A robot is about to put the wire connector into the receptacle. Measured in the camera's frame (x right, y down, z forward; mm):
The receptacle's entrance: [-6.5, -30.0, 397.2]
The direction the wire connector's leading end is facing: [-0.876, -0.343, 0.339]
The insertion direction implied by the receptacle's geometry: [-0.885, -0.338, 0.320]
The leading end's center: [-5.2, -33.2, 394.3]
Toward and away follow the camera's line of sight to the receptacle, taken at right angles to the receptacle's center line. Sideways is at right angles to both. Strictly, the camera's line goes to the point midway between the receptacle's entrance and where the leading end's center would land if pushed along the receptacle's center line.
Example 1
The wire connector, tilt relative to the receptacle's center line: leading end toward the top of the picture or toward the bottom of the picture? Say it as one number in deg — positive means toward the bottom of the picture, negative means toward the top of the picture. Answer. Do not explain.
0
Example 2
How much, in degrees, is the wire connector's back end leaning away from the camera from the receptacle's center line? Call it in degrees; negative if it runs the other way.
-1
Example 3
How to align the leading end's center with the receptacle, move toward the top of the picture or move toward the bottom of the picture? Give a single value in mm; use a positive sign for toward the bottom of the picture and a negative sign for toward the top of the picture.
+3.6
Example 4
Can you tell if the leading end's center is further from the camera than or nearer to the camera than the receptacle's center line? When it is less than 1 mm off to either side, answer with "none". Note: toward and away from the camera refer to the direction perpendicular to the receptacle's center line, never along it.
nearer
